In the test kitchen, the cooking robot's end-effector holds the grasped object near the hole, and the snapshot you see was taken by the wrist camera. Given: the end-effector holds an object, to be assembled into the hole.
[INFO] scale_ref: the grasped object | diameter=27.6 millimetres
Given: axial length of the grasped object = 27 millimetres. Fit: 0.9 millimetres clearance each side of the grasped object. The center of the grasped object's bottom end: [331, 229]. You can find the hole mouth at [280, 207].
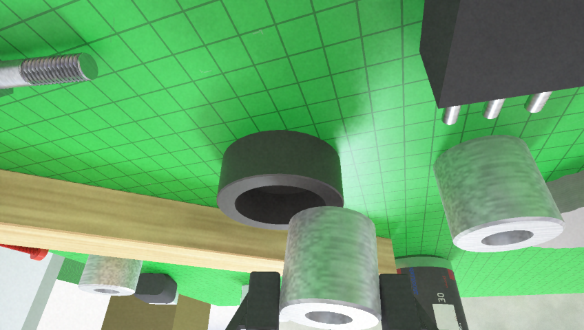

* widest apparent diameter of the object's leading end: 86 px
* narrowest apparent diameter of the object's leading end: 41 px
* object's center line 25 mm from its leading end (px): [328, 310]
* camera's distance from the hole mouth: 10.2 cm
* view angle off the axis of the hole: 65°
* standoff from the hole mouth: 5.6 mm
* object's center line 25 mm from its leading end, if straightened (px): [336, 313]
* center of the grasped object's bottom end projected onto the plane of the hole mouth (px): [330, 213]
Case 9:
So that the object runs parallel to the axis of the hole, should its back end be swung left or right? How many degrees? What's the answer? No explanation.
right, 5°
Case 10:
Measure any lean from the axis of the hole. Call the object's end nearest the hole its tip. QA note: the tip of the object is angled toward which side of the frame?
Right
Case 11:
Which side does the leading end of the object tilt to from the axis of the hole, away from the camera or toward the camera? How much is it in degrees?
away, 7°
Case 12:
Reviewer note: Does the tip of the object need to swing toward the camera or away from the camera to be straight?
The tip needs to swing 7° toward the camera.
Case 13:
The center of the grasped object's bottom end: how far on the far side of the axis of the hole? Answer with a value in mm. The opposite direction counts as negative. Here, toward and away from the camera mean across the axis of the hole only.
+4.9
